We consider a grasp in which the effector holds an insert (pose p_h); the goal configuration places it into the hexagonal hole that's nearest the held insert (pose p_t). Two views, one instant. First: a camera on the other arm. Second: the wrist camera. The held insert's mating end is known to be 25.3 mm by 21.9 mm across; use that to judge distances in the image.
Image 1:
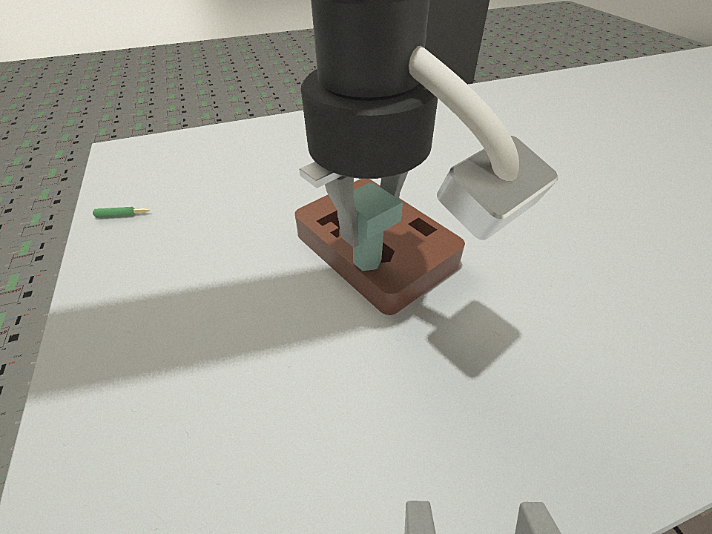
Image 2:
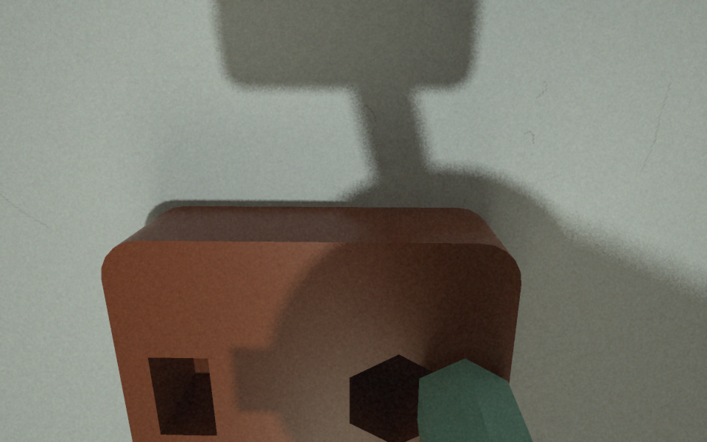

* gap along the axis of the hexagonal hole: 1.8 mm
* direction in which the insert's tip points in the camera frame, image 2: [0.05, -0.31, 0.95]
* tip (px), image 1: (367, 261)
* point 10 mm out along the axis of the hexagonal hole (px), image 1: (379, 244)
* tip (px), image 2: (461, 400)
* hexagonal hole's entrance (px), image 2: (397, 401)
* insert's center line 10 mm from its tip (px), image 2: (468, 430)
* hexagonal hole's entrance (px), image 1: (379, 253)
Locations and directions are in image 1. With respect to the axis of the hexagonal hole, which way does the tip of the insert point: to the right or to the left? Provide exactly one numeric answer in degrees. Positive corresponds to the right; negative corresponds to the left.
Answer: -1
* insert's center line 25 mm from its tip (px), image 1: (368, 239)
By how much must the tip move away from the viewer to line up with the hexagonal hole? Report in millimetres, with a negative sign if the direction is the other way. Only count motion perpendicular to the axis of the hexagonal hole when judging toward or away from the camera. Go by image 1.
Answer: 12.6
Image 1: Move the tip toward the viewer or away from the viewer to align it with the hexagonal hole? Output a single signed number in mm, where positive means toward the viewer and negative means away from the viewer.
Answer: -12.6
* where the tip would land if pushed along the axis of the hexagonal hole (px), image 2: (460, 396)
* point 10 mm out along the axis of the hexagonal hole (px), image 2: (399, 430)
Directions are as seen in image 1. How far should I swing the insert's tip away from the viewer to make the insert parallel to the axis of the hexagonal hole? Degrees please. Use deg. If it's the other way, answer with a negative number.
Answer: 1
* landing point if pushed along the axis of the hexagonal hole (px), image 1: (367, 262)
